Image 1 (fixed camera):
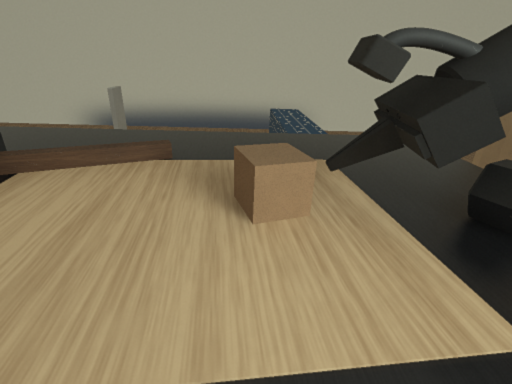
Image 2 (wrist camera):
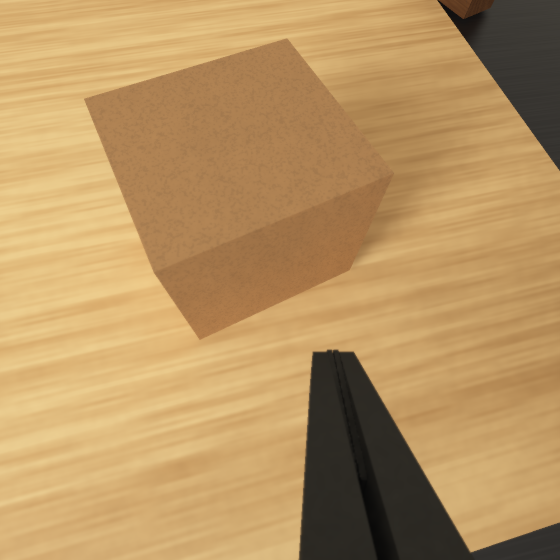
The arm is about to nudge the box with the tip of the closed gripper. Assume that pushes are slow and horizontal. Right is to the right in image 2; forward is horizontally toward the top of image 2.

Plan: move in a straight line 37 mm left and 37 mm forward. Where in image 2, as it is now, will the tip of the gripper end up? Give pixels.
(191, 230)

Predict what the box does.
It slides, and turns clockwise by about 25° (seen from above).

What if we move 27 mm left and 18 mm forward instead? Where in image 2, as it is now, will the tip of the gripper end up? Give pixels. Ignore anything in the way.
(222, 294)

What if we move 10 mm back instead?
(332, 408)
